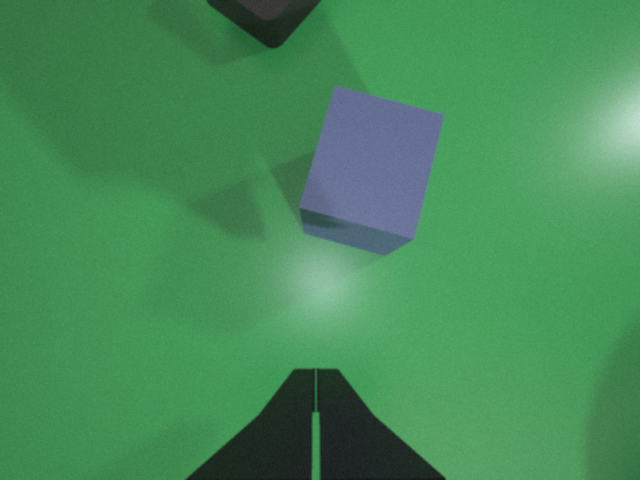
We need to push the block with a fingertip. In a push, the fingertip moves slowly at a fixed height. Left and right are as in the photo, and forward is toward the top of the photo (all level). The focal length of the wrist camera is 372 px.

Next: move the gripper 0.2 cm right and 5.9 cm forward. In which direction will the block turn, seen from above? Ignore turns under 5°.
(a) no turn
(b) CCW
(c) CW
c

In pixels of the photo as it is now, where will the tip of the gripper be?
[321, 201]

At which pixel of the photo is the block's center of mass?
[363, 182]
